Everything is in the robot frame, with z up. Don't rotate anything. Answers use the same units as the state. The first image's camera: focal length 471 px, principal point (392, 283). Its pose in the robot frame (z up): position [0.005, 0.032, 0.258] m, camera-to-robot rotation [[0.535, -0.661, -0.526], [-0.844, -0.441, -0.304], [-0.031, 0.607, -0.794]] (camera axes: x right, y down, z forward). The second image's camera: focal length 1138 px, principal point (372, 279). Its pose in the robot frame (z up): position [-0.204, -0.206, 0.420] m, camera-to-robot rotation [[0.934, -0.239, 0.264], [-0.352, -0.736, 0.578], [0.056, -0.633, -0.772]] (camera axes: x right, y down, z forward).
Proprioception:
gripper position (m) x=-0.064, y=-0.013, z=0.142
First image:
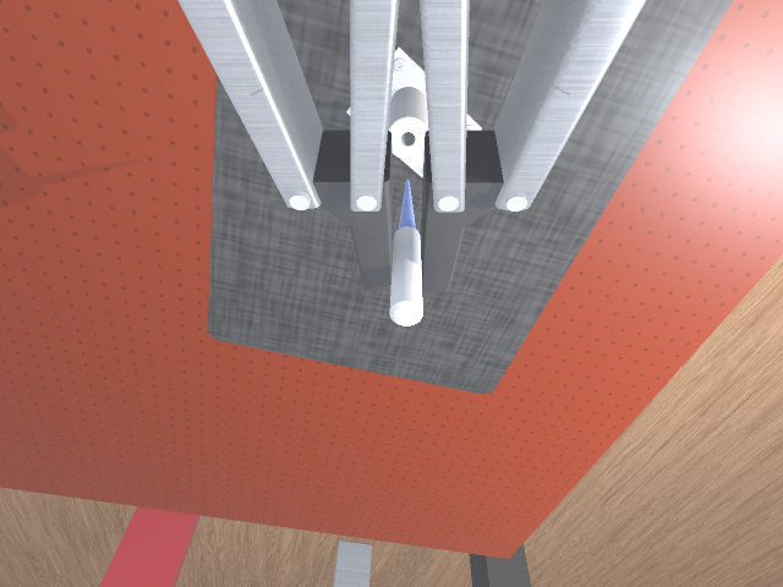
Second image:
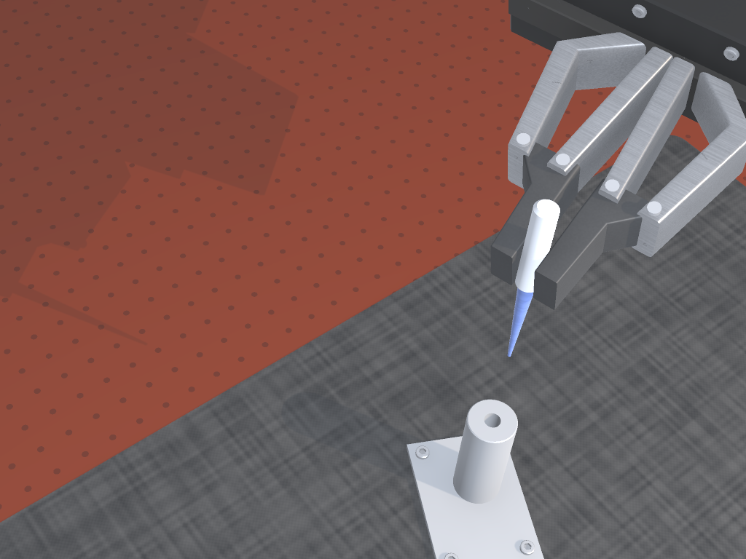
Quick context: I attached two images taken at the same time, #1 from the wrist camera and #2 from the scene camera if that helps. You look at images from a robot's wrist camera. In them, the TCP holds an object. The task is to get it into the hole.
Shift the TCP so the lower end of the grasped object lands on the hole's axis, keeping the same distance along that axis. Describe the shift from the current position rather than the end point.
x=0.000, y=0.000, z=0.000
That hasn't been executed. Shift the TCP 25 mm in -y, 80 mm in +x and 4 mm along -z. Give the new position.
x=0.016, y=-0.038, z=0.138
